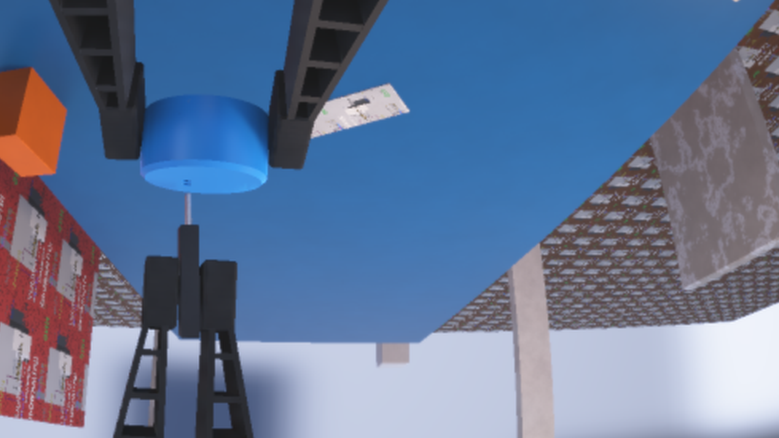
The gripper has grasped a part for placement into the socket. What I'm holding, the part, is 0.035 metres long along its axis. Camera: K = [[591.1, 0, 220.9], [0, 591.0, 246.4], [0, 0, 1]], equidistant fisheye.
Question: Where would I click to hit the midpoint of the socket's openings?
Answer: [186, 182]
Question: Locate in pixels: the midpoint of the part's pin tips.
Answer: [187, 195]
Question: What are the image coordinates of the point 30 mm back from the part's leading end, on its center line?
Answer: [188, 317]
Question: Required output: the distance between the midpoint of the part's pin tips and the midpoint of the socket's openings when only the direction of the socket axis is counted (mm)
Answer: 2.1 mm
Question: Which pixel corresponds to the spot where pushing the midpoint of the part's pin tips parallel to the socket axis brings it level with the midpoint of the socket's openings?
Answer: [188, 186]
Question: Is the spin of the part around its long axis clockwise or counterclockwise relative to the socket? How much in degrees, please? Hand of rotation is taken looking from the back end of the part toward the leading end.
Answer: Can't tell exactly from this view: somewhere between 17.0° clockwise and 21.0° counterclockwise. I'd look again from closer, or from another side.
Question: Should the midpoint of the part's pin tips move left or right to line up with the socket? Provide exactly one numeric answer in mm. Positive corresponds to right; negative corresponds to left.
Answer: -0.5
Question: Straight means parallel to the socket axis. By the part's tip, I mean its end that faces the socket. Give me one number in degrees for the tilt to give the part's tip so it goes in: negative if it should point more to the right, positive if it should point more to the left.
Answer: -3.5°
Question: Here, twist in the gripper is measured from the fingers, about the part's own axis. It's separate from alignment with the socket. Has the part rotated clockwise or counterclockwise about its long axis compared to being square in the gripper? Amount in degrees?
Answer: Unclear from this view: somewhere between 5.0° clockwise and 33.0° counterclockwise. A closer look or another angle would help.
